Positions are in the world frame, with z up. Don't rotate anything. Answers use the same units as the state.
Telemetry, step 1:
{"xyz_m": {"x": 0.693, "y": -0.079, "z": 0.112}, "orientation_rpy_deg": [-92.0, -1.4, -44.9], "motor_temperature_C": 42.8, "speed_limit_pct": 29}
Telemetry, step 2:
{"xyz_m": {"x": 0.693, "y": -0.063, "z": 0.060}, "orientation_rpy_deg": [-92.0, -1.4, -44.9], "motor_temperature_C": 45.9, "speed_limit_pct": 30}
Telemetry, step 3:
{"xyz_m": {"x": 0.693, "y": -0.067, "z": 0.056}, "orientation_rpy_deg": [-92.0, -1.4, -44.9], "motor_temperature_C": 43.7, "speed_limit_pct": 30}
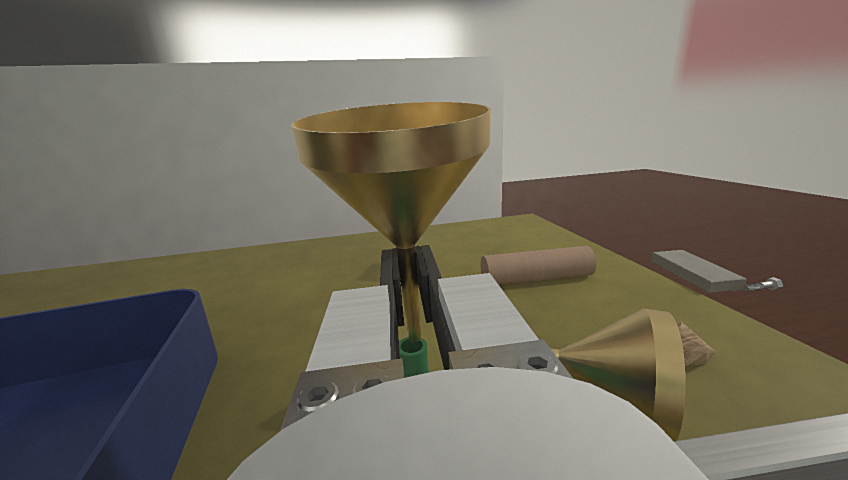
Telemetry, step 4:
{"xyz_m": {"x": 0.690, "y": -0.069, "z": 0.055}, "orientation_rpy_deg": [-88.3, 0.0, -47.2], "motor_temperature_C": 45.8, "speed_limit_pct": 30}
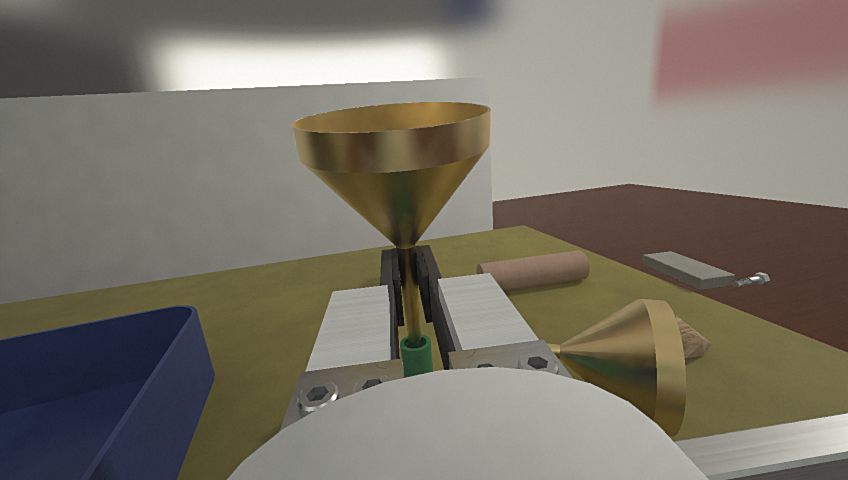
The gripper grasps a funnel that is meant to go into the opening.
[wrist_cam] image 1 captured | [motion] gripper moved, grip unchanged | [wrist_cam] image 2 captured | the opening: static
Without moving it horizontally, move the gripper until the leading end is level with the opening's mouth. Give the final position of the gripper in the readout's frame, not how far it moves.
{"x": 0.690, "y": -0.069, "z": 0.054}
